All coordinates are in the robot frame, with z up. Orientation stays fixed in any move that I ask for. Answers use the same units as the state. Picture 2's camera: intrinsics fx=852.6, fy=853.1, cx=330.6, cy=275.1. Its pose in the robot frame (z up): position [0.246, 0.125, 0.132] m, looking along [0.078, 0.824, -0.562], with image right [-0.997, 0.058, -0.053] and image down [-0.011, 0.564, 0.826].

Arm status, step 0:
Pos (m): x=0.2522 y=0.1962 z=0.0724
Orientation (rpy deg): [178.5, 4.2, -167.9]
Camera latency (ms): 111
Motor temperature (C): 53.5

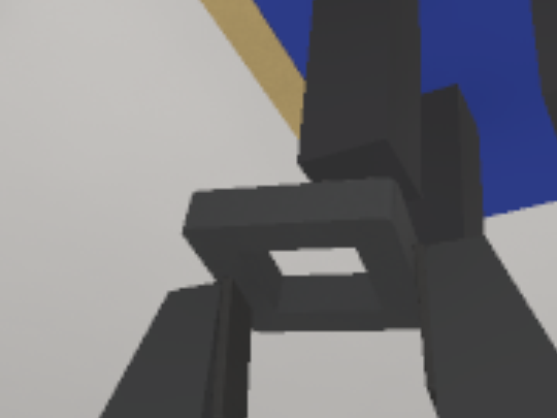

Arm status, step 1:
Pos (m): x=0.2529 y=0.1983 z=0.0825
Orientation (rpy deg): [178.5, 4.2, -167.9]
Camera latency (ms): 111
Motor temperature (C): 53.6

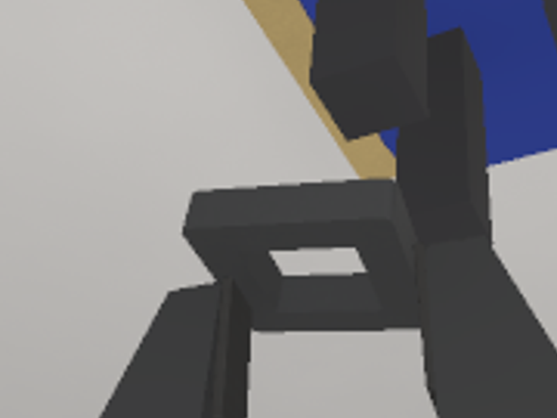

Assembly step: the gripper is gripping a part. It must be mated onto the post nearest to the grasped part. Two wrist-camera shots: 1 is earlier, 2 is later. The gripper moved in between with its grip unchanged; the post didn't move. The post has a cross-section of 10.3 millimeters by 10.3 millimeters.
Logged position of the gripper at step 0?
x=0.2522 y=0.1962 z=0.0724
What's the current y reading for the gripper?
0.1983
